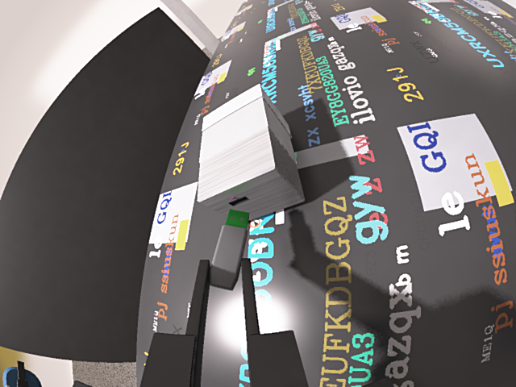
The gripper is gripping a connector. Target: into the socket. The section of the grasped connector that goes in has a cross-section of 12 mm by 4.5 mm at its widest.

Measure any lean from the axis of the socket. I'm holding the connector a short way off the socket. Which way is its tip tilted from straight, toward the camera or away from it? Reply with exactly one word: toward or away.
away
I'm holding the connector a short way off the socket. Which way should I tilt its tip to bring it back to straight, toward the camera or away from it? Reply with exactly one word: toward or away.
toward
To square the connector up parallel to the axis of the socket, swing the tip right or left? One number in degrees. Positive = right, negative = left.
-15
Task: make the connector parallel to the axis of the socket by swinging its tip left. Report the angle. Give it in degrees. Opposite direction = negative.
15
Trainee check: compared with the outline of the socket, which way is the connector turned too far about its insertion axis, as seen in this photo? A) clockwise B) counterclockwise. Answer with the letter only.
A
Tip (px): [239, 212]
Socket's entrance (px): [238, 201]
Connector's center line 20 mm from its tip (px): [232, 242]
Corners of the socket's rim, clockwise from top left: [228, 203], [245, 196], [250, 199], [233, 206]
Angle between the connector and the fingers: 34°
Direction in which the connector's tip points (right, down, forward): [0.16, -0.77, 0.62]
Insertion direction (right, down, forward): [-0.09, -0.86, 0.50]
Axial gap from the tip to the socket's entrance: 8 mm
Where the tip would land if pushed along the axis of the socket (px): [239, 201]
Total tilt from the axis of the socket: 17°
